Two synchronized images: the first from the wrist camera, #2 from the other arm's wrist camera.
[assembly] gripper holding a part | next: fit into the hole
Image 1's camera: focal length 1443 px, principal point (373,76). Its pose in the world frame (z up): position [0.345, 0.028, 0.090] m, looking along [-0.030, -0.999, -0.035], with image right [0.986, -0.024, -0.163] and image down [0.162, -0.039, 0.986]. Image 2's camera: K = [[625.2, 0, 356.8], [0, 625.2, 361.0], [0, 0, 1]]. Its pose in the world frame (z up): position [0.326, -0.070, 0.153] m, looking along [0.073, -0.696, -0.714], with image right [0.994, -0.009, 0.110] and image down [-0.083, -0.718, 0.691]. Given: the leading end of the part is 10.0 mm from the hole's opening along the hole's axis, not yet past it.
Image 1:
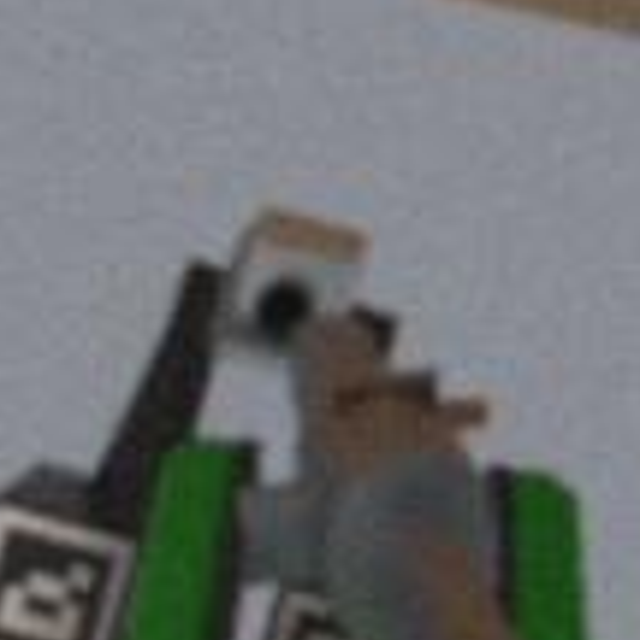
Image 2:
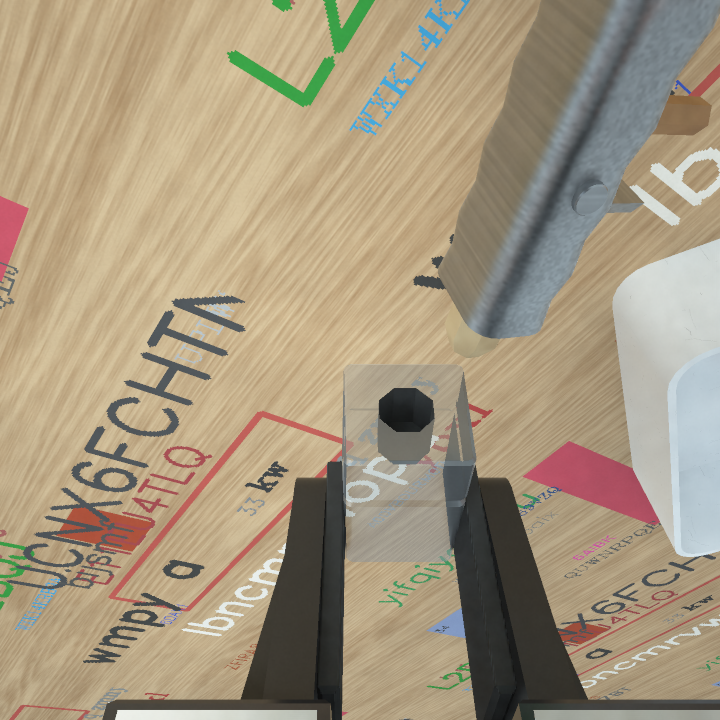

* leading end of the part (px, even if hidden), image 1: (321,349)
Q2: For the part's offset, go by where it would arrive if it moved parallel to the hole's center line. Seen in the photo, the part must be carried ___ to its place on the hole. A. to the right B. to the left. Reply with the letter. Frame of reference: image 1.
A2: B
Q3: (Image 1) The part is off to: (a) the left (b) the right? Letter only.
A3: b
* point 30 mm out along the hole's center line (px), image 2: (432,143)
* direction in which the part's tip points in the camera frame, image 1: [-0.15, -0.07, 0.99]
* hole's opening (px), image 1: (282,312)
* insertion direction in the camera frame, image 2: [0.00, 0.66, 0.75]
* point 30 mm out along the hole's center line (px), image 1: (246,386)
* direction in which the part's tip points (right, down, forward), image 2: [-0.19, 0.66, 0.73]
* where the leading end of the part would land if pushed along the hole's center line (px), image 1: (328,327)
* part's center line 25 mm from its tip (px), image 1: (358,432)
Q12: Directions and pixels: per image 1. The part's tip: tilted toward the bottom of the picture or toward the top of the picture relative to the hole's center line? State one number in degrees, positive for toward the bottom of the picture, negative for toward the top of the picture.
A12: -2
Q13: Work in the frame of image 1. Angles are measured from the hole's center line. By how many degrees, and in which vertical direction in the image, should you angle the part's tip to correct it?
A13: 2° down
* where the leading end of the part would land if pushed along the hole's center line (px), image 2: (453,410)
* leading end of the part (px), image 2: (466,345)
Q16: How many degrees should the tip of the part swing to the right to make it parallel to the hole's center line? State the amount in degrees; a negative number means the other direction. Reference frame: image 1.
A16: 11
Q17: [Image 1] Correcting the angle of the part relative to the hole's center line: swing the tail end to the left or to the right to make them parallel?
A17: left
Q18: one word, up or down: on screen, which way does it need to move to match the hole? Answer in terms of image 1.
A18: up
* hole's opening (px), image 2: (406,409)
